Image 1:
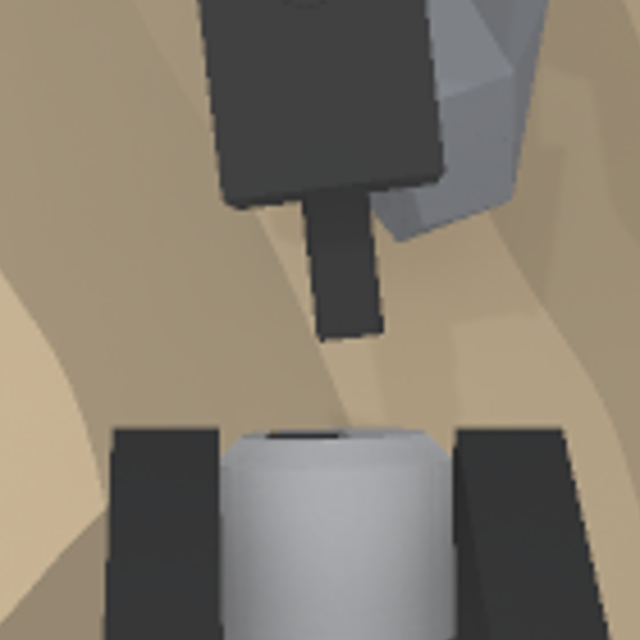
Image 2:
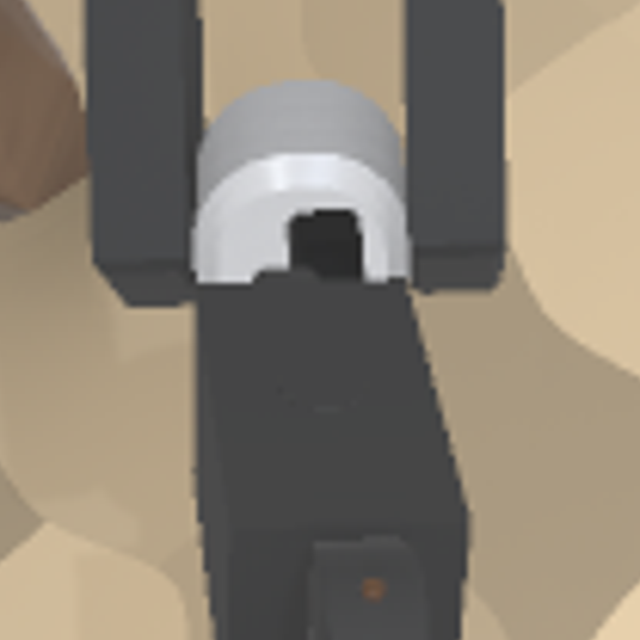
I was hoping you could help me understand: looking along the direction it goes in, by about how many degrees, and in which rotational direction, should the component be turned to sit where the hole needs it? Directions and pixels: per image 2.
8° counterclockwise
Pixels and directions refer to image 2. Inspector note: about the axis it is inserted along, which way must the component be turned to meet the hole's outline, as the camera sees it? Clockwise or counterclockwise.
counterclockwise
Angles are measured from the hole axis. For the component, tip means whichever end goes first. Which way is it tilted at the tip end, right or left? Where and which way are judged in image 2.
left
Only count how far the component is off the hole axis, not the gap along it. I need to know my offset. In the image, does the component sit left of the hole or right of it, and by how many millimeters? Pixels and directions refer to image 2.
Left of it, 4 mm
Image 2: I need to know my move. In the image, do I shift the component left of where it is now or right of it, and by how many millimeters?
Right of it, 4 mm
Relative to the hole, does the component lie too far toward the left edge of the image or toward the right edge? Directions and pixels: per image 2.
It lies too far toward the left edge.
